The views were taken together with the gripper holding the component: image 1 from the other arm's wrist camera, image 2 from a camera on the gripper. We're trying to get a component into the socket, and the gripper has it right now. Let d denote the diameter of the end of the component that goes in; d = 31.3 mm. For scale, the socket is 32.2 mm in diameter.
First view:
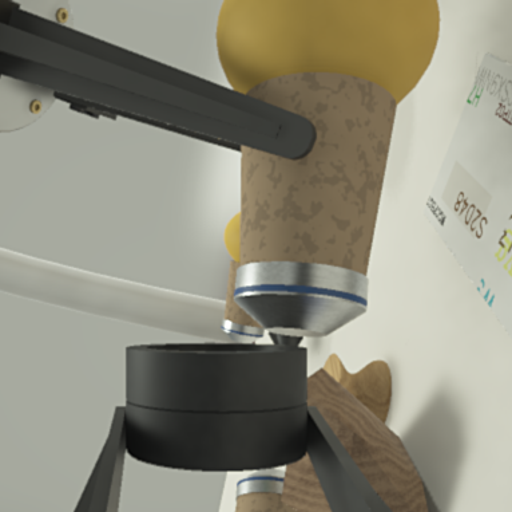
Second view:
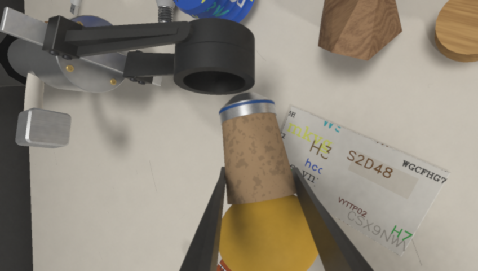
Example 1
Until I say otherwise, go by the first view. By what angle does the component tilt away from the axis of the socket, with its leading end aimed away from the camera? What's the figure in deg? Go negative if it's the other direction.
-8
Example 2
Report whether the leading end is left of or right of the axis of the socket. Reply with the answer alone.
Right
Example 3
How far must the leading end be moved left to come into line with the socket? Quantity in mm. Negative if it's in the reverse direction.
19
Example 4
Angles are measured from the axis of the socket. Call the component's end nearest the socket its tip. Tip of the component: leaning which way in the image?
Left
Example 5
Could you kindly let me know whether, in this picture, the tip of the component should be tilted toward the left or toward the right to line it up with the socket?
The tip should be tilted toward the right.
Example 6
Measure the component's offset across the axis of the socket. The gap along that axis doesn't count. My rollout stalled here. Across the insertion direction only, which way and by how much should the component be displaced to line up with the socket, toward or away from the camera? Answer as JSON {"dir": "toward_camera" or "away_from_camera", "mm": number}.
{"dir": "toward_camera", "mm": 8}
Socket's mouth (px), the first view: (215, 347)
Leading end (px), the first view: (296, 332)
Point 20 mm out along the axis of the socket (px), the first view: (215, 260)
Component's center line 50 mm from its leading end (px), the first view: (315, 132)
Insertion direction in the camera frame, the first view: [0.00, 1.00, 0.02]
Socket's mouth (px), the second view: (214, 82)
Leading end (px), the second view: (244, 96)
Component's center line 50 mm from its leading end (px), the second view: (260, 186)
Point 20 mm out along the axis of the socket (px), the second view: (213, 120)
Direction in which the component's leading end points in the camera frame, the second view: [-0.16, -0.98, 0.14]
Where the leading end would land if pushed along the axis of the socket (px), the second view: (244, 91)
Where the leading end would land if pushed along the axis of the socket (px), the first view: (296, 345)
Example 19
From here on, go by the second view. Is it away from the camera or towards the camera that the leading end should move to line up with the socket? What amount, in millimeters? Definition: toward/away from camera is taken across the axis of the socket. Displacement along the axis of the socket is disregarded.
Towards, 12 mm
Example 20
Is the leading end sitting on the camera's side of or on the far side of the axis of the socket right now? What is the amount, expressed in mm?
Far side, 12 mm
